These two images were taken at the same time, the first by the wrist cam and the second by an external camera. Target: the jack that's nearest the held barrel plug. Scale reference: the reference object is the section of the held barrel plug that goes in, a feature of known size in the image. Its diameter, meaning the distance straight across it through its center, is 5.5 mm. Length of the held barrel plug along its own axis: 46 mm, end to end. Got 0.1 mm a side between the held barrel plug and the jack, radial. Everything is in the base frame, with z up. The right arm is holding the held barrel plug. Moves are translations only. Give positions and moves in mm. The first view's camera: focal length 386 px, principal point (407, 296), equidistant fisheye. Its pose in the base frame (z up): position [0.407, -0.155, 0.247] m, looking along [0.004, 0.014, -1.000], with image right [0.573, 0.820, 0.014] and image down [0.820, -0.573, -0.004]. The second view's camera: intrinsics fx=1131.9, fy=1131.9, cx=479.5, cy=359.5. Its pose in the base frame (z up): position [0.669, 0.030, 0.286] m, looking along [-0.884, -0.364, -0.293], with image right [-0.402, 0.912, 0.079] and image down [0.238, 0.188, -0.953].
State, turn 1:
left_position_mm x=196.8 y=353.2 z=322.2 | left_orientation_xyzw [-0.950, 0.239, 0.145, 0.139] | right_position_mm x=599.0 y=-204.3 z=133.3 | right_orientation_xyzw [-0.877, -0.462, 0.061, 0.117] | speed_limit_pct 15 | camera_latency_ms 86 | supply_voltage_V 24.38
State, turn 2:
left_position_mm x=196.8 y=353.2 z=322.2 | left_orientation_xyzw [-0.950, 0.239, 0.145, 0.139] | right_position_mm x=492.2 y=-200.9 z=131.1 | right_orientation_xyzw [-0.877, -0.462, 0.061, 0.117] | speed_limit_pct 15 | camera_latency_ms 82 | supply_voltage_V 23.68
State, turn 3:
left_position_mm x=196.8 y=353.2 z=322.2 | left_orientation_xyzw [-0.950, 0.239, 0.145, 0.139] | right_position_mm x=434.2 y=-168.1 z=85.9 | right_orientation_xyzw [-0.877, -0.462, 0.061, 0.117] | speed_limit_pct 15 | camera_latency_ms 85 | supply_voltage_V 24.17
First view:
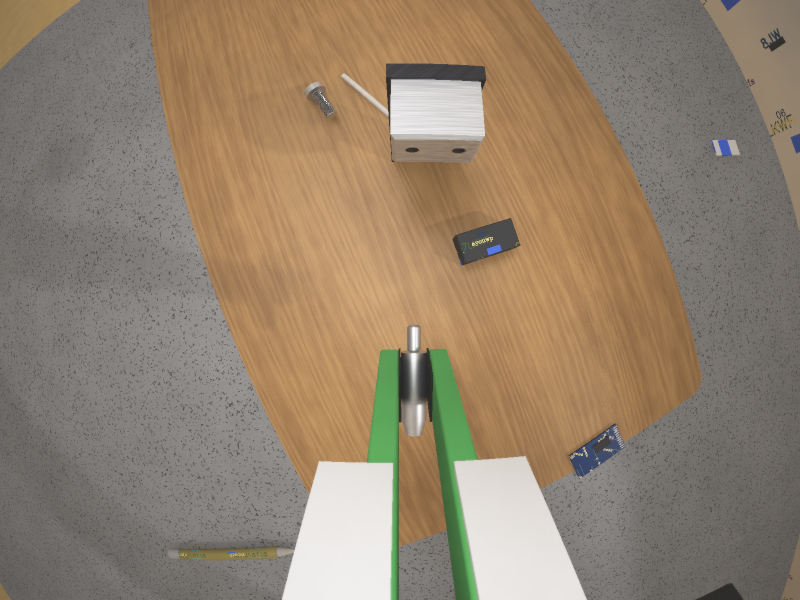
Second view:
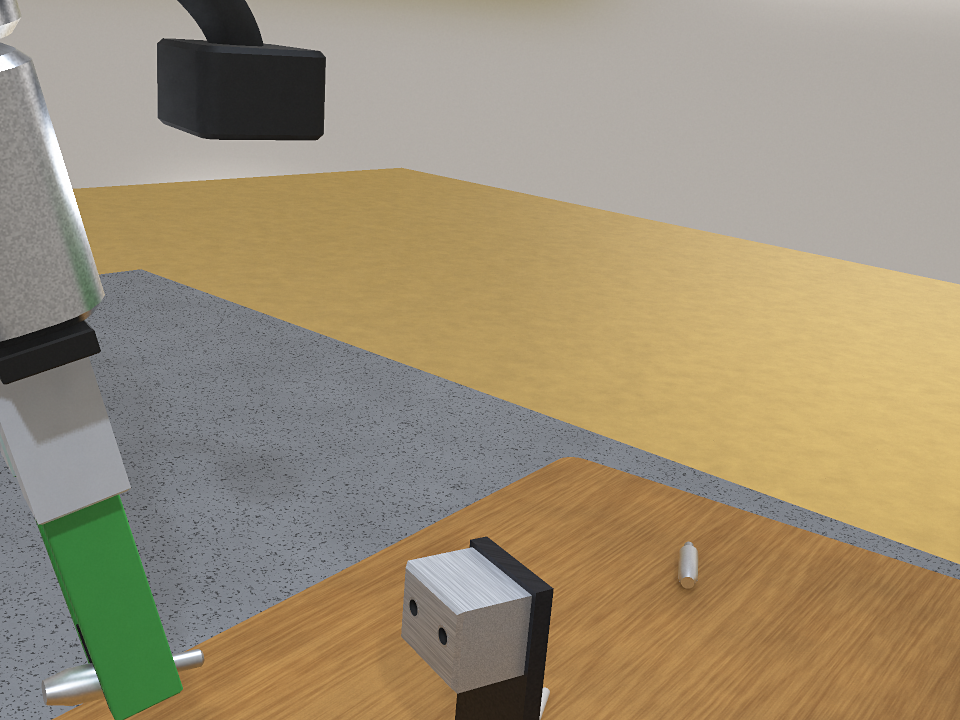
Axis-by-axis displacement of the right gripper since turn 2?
x=-58.0 y=32.8 z=-45.2

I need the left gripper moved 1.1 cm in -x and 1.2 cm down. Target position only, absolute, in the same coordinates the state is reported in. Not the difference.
x=185.8 y=353.2 z=310.2

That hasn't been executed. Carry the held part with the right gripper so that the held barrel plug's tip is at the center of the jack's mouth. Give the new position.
x=373.3 y=-126.3 z=86.0
